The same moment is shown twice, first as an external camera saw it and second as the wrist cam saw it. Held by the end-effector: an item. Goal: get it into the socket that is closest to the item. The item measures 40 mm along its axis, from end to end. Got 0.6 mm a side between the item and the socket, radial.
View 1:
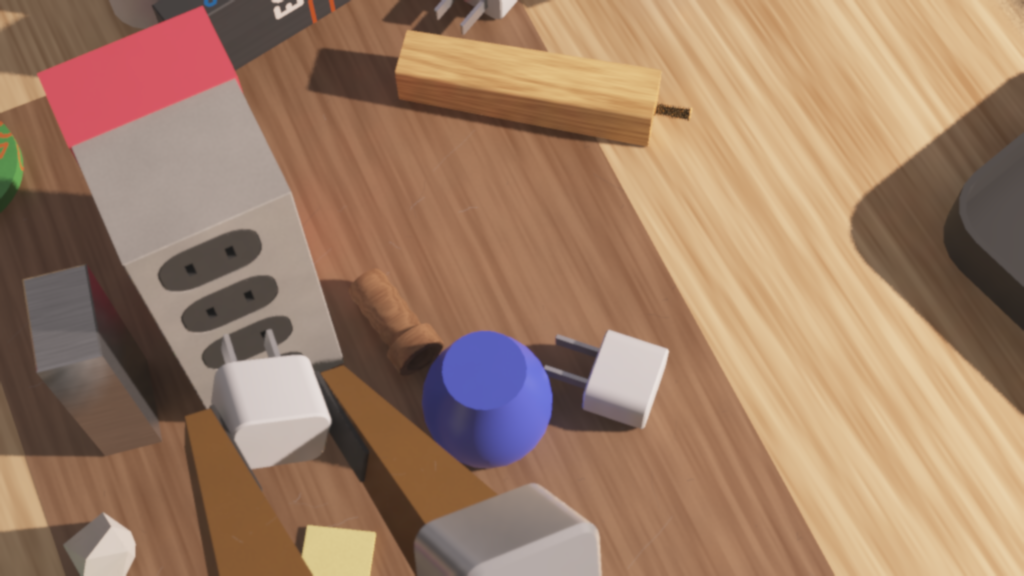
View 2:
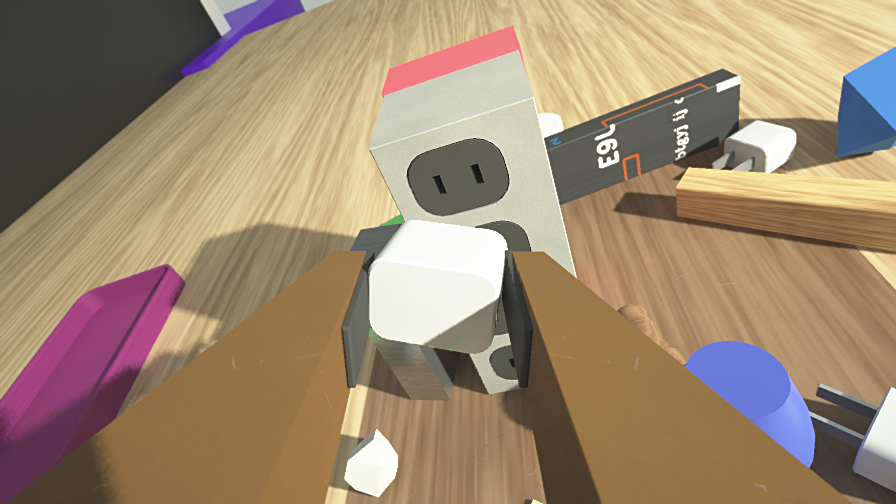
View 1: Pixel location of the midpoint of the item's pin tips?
[246, 338]
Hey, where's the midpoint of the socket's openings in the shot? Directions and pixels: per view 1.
[210, 261]
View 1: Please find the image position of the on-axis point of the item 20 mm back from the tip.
[262, 389]
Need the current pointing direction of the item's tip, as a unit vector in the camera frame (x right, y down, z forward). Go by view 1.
[-0.34, -0.69, 0.64]
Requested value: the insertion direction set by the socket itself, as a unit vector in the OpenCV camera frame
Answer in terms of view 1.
[-0.44, -0.81, 0.38]
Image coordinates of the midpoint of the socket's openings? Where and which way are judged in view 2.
[458, 179]
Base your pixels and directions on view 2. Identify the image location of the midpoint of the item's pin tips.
[461, 235]
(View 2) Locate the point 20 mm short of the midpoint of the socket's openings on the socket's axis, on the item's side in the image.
[458, 215]
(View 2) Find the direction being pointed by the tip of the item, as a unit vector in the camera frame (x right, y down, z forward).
[0.18, -0.41, 0.89]
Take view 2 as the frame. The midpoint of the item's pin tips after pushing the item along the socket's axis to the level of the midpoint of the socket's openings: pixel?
[460, 185]
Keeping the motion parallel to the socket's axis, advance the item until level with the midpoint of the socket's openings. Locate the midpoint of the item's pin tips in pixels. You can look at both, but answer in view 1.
[212, 264]
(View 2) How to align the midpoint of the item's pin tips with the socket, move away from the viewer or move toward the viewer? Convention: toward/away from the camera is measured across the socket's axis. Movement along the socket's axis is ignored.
toward
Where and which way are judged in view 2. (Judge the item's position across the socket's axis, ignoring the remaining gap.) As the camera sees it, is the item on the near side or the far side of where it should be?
the far side
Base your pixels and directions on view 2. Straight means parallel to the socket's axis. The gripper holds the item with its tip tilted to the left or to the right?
The tip is tilted to the right.
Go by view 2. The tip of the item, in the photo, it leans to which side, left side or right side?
right
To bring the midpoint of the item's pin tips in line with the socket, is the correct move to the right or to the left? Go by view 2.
left
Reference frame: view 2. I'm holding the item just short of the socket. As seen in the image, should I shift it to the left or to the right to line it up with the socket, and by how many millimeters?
To the left, 0.7 mm
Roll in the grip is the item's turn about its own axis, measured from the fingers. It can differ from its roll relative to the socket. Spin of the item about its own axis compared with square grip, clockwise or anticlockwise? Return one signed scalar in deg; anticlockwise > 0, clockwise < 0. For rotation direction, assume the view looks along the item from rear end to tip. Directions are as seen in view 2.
-4
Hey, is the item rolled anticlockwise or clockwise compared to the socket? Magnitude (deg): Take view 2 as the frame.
21° clockwise
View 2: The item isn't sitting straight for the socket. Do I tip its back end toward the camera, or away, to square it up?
Away
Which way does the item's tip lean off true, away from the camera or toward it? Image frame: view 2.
Away
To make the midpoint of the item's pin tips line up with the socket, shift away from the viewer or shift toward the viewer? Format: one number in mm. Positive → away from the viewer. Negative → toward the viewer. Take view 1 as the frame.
-2.2
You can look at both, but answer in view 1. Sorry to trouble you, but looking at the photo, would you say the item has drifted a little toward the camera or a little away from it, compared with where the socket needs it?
away
